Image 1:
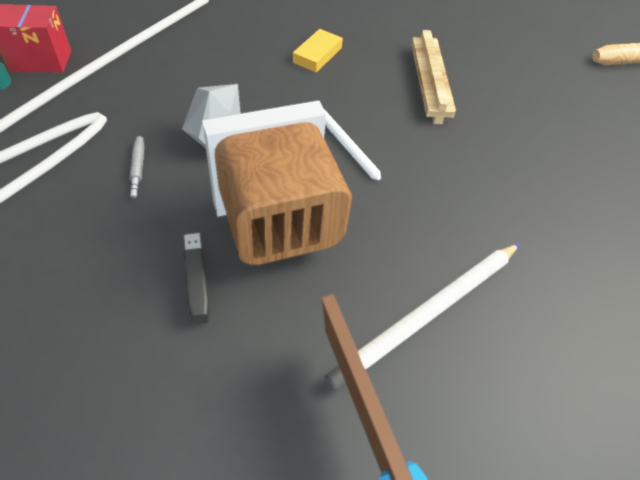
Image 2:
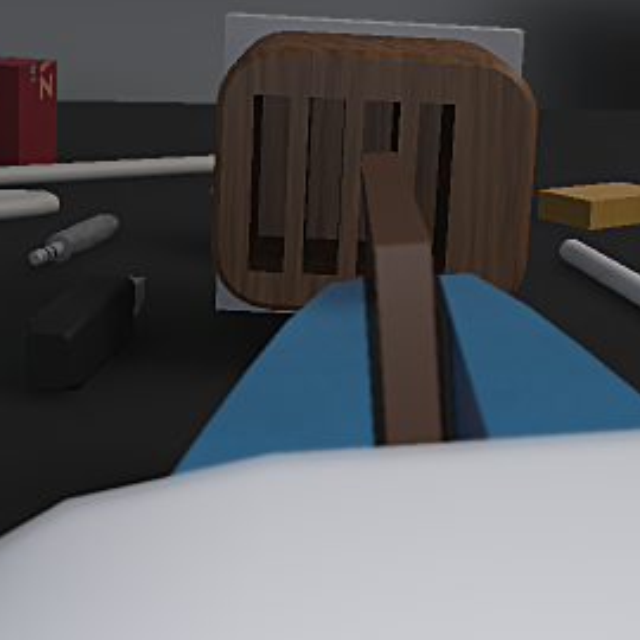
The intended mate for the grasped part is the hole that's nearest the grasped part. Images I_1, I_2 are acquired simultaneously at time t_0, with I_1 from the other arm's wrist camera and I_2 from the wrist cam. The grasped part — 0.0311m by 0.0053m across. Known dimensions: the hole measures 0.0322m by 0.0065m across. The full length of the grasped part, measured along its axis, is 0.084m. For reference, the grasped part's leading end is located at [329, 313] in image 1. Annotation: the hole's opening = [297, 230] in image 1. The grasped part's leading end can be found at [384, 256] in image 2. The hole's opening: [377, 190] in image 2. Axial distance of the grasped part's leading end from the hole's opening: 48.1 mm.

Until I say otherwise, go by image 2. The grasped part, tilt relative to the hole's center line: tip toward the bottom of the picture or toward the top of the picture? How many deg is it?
down, 2 deg
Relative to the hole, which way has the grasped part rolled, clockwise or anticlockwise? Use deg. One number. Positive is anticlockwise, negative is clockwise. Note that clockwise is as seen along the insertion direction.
+7
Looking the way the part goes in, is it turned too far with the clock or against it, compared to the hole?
Against it
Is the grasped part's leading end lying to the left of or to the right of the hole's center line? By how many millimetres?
left, 0.1 mm
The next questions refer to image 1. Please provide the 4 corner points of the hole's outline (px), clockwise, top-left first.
[291, 210], [304, 207], [301, 247], [290, 250]
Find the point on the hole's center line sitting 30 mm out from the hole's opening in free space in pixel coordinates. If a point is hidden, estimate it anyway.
[316, 278]
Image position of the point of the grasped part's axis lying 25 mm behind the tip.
[348, 361]
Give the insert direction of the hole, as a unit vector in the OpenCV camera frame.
[-0.33, -0.77, 0.55]
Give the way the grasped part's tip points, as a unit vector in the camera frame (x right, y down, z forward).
[-0.33, -0.74, 0.58]
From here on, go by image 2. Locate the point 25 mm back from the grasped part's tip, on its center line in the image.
[390, 287]
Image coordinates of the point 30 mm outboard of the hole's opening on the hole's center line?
[382, 220]
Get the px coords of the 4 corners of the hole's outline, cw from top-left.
[364, 100], [400, 101], [390, 278], [355, 276]
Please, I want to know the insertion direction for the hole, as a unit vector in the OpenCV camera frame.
[-0.03, -0.21, 0.98]
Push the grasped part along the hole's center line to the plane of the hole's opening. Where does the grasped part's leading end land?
[377, 201]
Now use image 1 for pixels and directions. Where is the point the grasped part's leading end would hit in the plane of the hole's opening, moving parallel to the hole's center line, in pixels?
[296, 232]
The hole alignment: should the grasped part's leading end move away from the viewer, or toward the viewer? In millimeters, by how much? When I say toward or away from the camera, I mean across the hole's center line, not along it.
toward, 1.9 mm
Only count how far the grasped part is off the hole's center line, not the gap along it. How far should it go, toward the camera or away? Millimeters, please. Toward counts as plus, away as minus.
+1.9 mm
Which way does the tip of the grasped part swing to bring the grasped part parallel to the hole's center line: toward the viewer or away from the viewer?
toward
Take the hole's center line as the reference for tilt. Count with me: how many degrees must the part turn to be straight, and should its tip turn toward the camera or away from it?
2 degrees, toward the camera.
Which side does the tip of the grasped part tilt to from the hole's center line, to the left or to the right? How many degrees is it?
left, 1 deg
